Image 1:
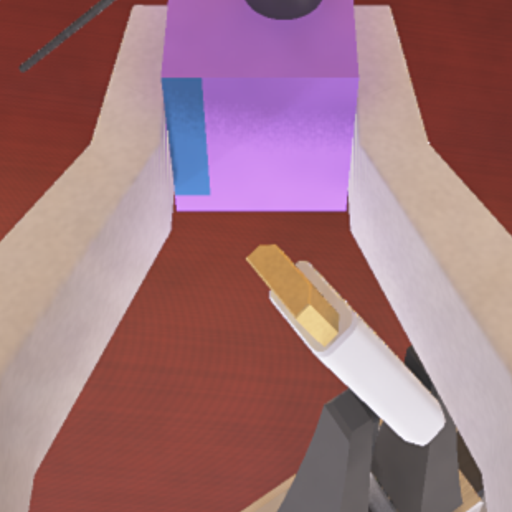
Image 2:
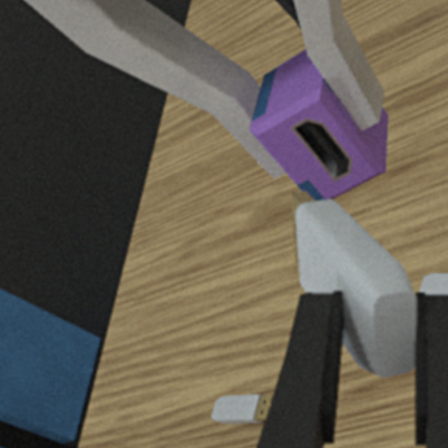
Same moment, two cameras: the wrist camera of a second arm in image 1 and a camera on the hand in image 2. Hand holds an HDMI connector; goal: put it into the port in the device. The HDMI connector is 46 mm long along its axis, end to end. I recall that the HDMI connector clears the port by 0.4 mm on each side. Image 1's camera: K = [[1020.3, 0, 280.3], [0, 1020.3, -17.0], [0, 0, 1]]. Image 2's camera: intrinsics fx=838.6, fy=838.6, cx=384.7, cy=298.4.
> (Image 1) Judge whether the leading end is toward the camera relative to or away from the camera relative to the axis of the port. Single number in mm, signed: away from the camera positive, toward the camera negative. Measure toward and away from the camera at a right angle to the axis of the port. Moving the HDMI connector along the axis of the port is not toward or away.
-3

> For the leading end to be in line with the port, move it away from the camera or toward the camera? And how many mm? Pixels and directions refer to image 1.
away, 3 mm

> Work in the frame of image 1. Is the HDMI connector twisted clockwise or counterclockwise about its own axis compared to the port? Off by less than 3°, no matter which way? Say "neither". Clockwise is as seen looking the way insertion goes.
clockwise

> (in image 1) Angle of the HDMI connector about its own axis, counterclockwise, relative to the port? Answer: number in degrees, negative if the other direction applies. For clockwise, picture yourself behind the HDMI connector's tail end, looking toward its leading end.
-35

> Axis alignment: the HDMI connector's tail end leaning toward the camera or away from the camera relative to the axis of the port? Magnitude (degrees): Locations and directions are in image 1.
toward, 3°

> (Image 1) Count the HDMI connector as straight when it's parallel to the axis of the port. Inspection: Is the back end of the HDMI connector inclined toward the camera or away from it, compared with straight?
The back end is inclined 3° toward the camera.

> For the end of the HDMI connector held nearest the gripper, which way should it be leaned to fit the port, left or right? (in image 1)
left

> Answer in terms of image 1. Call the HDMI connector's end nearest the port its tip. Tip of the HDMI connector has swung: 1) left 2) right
1
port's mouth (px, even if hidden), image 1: [281, 133]
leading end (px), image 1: [280, 275]
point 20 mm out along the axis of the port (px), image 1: [280, 221]
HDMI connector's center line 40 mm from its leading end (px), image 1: [397, 393]
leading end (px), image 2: [304, 227]
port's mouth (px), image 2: [325, 148]
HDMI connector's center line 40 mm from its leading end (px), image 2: [380, 317]
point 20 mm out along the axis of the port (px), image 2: [317, 206]
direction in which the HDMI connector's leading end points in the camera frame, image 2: [-0.35, -0.39, 0.85]
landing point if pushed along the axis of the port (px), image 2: [318, 138]
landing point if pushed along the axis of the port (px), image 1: [282, 151]

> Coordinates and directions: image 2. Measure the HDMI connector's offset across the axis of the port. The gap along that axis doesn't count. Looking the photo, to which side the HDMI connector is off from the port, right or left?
Left

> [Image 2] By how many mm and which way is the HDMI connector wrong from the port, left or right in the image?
2 mm left
